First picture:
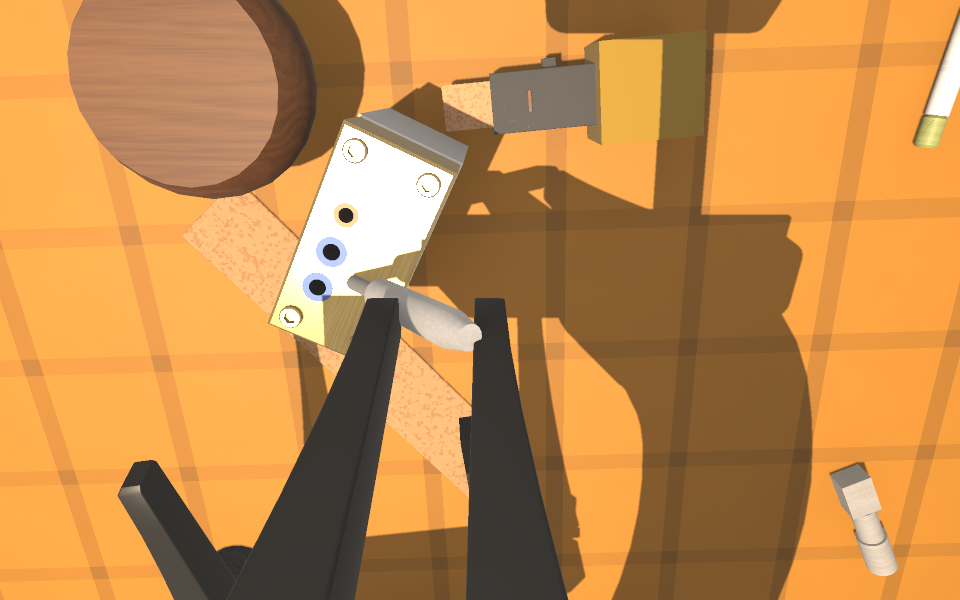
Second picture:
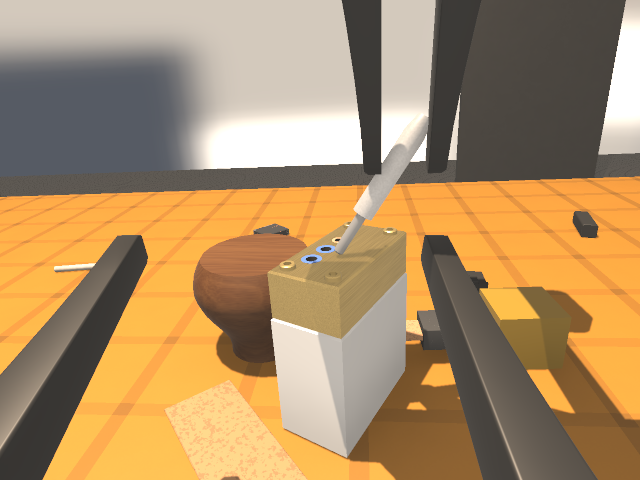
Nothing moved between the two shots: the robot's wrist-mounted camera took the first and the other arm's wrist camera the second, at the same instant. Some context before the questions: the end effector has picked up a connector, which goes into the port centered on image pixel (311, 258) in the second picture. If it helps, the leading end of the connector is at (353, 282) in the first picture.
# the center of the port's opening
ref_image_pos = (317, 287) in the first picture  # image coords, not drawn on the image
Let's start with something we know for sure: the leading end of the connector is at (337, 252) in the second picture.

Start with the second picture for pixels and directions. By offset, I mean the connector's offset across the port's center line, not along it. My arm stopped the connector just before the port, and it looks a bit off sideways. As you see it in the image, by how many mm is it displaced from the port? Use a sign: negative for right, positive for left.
-10 mm
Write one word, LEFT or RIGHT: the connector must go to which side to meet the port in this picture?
LEFT
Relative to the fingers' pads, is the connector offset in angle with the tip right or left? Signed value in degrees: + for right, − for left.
-33.1
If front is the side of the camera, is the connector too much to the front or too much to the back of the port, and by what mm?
Too much to the back, 1 mm.
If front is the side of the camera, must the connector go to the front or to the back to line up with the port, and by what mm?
To the front, 1 mm.
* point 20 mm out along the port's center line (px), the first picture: (294, 313)
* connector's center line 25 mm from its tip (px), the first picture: (392, 300)
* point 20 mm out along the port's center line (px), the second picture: (308, 210)
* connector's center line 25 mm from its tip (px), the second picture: (372, 198)
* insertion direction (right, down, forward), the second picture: [0.06, 0.93, 0.36]
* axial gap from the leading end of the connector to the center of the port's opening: 0.002 m
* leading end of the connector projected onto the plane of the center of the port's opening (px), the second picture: (338, 256)
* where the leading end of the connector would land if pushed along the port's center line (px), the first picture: (354, 279)
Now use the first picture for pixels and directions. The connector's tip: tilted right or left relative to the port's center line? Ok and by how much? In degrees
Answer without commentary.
33.1 degrees left
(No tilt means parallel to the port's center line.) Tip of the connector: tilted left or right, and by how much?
Left by 33.1°
